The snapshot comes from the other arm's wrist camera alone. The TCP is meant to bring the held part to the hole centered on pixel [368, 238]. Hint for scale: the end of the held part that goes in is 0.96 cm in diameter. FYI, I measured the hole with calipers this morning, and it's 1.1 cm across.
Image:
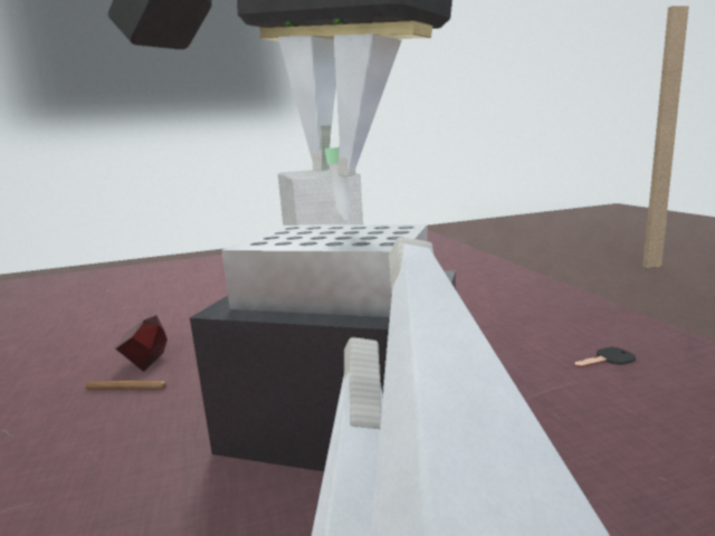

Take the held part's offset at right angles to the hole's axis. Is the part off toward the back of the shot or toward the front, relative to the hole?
Toward the back

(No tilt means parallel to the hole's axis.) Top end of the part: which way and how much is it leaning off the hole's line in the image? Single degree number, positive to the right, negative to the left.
-5°

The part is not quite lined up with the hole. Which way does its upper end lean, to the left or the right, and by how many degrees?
To the left, 5°
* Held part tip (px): [346, 220]
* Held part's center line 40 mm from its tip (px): [335, 154]
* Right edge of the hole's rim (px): [378, 237]
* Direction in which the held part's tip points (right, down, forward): [0.15, 0.95, 0.27]
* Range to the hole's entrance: 28.3 cm
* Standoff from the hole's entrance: 8.4 mm
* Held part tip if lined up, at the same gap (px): [368, 223]
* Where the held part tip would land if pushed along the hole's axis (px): [347, 233]
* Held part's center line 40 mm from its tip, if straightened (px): [341, 153]
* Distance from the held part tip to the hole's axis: 22.6 mm
